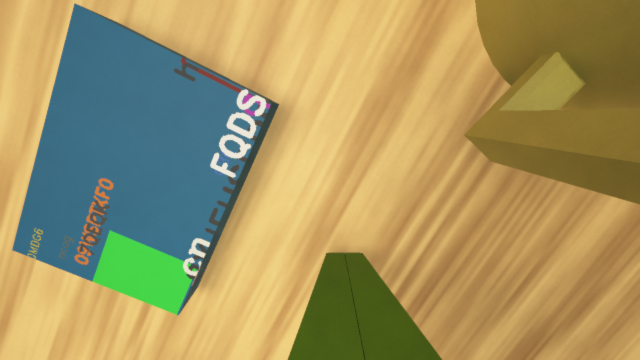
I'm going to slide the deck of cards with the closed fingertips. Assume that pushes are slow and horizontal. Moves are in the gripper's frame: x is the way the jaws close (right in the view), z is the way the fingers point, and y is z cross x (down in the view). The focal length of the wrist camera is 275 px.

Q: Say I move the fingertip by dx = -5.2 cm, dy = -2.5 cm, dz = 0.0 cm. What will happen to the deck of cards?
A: It slides along with almost no turn.

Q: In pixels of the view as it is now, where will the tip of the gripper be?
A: (202, 195)

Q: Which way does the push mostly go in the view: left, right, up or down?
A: left

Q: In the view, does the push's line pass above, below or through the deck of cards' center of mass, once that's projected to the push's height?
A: Through it
